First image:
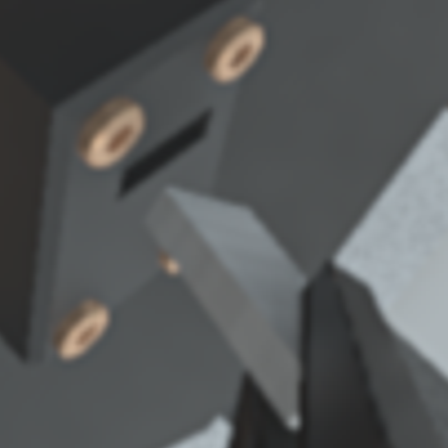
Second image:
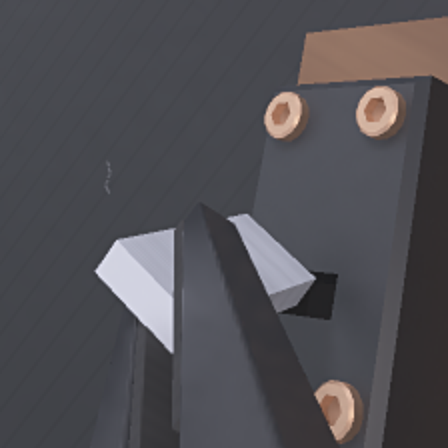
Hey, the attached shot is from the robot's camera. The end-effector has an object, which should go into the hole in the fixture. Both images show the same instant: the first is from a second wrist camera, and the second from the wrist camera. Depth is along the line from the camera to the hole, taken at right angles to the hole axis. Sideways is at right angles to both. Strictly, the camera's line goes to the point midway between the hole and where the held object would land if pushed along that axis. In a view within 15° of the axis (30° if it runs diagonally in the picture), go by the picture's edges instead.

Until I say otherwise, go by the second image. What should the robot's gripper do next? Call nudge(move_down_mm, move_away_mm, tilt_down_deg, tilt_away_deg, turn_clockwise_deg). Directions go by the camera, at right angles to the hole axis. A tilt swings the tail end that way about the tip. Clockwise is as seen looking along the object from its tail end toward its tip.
nudge(3.0, 0.8, -15, 21, -37)
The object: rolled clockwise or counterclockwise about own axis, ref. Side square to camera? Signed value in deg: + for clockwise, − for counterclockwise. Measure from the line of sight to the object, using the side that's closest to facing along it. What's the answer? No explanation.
-34
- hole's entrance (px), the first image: (166, 152)
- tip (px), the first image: (197, 215)
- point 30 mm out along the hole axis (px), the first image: (375, 346)
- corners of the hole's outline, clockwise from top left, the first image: (122, 169), (213, 105), (205, 137), (117, 201)
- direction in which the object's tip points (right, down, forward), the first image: [-0.51, -0.46, 0.73]
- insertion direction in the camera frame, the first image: [-0.73, -0.59, 0.36]
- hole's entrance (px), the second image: (295, 292)
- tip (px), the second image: (271, 258)
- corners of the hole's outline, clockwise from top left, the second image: (262, 266), (338, 273), (330, 320), (255, 309)
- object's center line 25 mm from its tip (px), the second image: (167, 288)
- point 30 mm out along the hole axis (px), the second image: (119, 238)
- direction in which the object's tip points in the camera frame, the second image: [0.51, 0.09, 0.85]
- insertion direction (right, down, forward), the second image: [0.73, 0.37, 0.58]
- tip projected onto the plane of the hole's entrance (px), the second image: (306, 270)
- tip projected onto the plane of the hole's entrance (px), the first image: (154, 175)
